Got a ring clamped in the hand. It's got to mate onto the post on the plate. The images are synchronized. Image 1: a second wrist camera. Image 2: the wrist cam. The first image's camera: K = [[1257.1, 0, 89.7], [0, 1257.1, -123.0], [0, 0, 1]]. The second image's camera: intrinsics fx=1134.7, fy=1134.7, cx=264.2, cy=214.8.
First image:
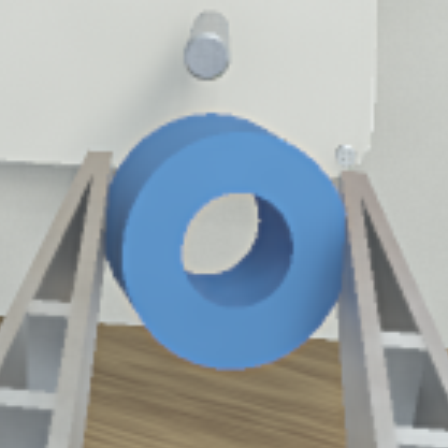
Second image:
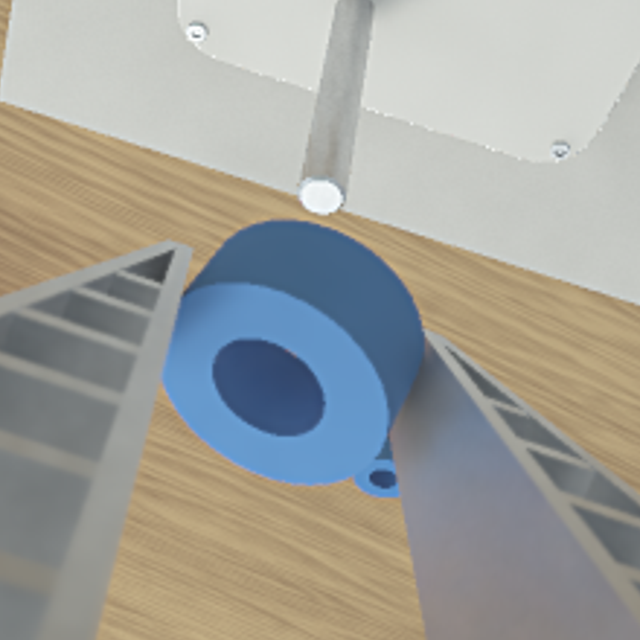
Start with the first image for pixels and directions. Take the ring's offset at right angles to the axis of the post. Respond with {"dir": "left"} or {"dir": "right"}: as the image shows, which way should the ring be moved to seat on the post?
{"dir": "left"}
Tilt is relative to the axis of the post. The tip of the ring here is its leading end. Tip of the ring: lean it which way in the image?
Right
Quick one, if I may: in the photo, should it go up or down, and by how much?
Up, 16.0 mm
